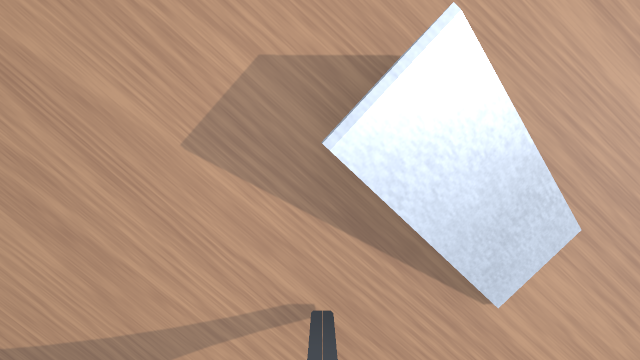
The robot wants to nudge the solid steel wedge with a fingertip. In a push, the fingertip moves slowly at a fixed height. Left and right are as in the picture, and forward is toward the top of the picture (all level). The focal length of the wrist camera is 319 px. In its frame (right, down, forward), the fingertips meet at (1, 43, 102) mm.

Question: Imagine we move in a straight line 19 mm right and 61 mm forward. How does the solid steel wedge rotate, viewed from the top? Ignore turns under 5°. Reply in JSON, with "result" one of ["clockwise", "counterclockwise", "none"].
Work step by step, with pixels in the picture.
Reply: The push goes from (322, 315) to (388, 122).
In the picture, it goes mostly up.
The center of mass is at (440, 164). Projected to the push's height, it's at (429, 162).
The push's line passes left of the center of mass.
Pushing up, left of the center of mass, turns it clockwise.
Answer: {"result": "clockwise"}
